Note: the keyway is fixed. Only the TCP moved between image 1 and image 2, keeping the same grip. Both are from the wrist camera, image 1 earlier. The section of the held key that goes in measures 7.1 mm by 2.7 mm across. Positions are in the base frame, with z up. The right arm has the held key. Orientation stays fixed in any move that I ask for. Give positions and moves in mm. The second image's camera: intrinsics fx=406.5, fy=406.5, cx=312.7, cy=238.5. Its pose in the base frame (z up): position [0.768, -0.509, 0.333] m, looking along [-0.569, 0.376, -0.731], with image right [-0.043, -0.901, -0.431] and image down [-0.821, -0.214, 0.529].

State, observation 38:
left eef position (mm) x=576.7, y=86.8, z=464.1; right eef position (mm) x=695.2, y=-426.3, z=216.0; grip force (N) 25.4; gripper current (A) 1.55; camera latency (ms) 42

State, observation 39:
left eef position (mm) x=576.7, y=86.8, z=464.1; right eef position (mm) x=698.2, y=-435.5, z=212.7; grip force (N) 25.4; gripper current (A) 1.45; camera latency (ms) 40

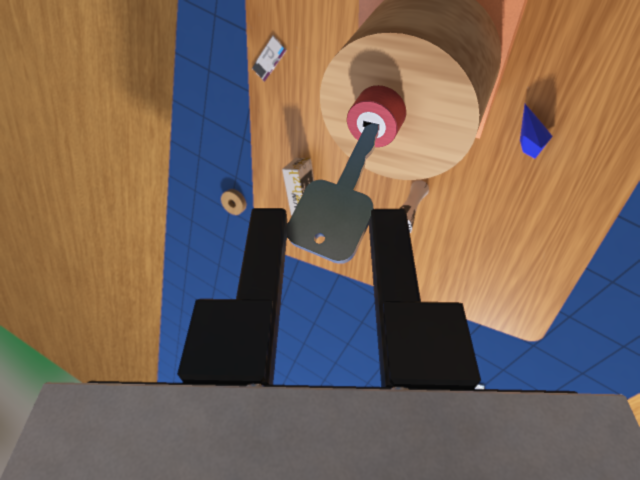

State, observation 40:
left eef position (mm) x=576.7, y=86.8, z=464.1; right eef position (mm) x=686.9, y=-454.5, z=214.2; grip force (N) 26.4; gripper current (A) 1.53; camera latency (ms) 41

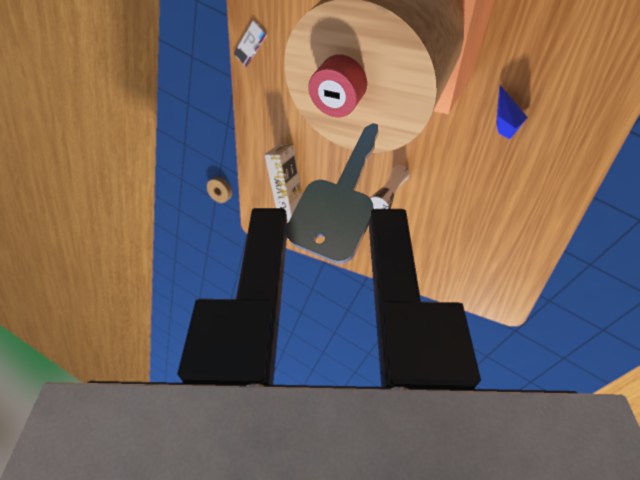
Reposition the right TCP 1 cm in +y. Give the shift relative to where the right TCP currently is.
x=0.0, y=10.0, z=0.0
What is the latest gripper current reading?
1.53 A
